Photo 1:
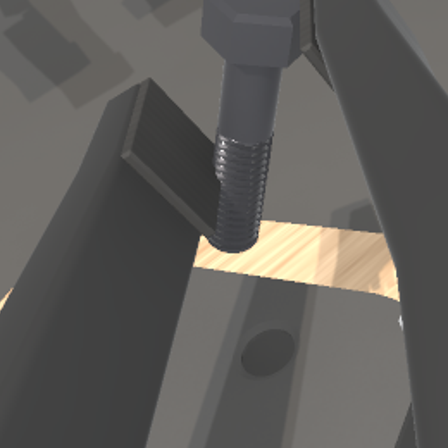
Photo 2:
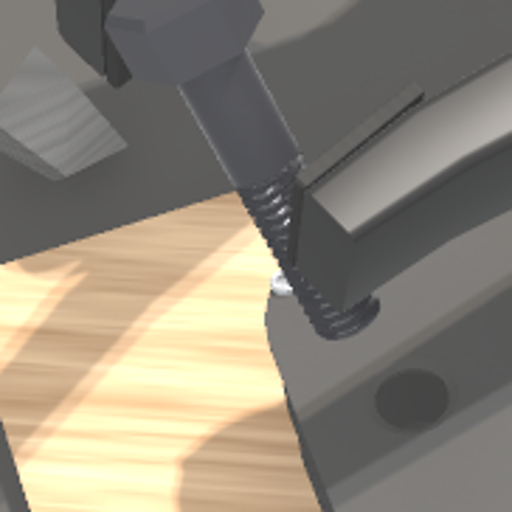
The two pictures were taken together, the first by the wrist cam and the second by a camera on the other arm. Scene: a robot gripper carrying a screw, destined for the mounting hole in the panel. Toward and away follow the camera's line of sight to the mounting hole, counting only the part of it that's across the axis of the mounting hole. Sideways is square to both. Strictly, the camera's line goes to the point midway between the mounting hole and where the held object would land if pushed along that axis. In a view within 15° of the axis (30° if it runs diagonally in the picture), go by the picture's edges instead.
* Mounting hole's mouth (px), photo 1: (266, 349)
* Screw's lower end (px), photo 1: (231, 235)
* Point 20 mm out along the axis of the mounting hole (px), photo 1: (232, 279)
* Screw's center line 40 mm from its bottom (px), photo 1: (255, 52)
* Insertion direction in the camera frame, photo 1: [0.27, 0.82, 0.51]
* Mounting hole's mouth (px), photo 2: (411, 395)
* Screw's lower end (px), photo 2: (349, 318)
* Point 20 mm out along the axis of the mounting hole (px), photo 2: (394, 308)
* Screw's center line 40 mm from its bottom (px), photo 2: (208, 61)
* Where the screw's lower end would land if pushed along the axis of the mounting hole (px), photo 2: (373, 421)
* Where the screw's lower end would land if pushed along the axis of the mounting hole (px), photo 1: (271, 319)
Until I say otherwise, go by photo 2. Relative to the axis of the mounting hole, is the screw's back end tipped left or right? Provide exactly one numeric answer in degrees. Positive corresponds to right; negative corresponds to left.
-14
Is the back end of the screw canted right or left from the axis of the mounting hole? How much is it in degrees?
Left, 14°
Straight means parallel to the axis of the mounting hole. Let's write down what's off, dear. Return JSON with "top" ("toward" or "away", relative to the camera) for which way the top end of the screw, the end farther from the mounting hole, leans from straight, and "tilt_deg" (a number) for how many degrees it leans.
{"top": "away", "tilt_deg": 20}
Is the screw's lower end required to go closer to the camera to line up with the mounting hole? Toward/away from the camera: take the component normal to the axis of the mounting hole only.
No
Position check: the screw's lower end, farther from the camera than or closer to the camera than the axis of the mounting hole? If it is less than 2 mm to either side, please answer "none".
Closer
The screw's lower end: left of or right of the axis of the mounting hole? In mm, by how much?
Left, 6.2 mm
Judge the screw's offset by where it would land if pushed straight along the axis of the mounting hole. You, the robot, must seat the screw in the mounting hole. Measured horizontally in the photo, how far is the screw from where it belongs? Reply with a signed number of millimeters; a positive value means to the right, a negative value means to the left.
-6.2 mm
